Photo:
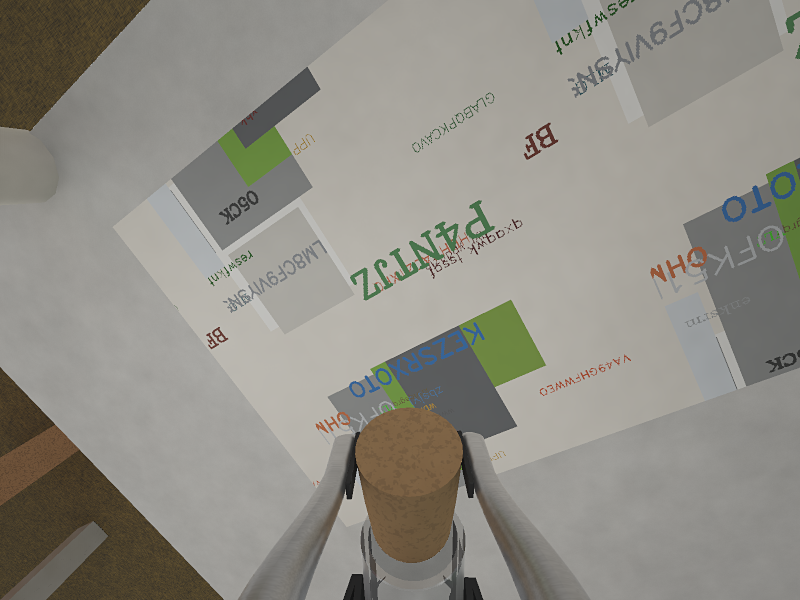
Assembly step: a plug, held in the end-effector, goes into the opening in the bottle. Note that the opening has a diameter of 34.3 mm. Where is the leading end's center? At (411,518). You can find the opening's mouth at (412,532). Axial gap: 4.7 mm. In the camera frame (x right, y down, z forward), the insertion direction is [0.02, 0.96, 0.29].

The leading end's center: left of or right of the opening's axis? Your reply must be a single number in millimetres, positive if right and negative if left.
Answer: -0.5
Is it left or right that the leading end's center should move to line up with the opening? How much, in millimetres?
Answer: 0.5 mm right
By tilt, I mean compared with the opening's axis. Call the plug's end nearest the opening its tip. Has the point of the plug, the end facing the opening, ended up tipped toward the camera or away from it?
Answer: Away from it
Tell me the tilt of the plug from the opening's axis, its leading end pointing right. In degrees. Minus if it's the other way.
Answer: 0.5
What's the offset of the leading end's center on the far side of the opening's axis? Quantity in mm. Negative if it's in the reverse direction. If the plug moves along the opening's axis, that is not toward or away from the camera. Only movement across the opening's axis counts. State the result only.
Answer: 2.2
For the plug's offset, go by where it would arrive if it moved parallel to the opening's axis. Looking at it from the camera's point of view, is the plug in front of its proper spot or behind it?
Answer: behind
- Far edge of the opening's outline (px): (411,495)
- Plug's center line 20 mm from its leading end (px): (410,484)
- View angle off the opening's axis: 38.4°
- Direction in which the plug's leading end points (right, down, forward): [0.03, 0.90, 0.43]
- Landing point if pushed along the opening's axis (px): (411,527)
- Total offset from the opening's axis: 2.2 mm
